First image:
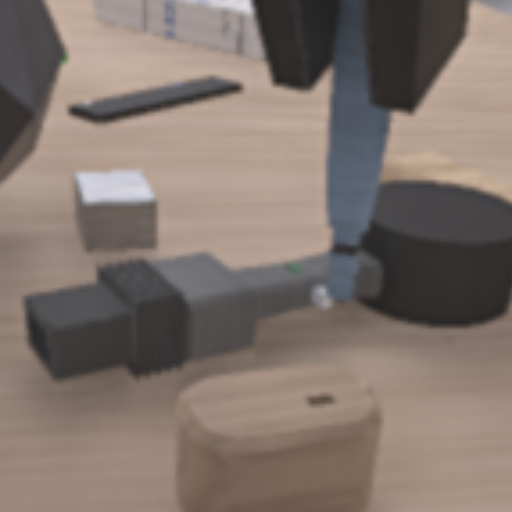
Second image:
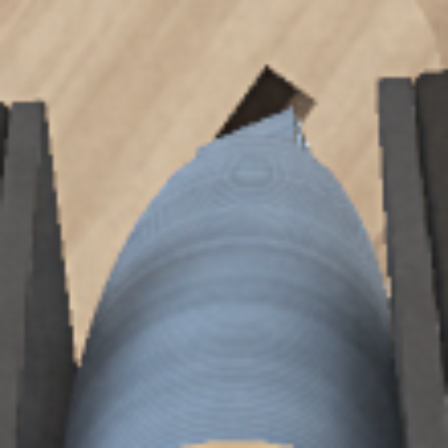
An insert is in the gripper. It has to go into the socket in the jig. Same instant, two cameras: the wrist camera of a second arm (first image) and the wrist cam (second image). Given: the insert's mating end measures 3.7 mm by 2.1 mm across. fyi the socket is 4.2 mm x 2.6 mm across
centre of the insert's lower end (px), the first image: (339, 296)
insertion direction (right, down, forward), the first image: [-0.07, 0.84, 0.53]
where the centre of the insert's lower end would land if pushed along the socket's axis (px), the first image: (327, 395)
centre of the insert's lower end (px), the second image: (256, 153)
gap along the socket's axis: 1.66 cm
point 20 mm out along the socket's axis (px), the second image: (254, 226)
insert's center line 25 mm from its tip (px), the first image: (360, 116)
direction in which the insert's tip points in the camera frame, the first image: [-0.07, 0.84, 0.53]
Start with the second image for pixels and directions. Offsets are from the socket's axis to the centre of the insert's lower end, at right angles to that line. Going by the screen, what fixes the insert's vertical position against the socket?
Bring it lower
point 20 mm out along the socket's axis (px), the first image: (334, 278)
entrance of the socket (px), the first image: (320, 400)
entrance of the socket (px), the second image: (262, 124)
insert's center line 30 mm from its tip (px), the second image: (238, 372)
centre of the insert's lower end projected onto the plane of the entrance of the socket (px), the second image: (262, 79)
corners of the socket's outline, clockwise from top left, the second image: (266, 64), (317, 101), (258, 184), (207, 147)
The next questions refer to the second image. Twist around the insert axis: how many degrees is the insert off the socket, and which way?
32°, clockwise
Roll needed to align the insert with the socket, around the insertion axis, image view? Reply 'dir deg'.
ccw 32
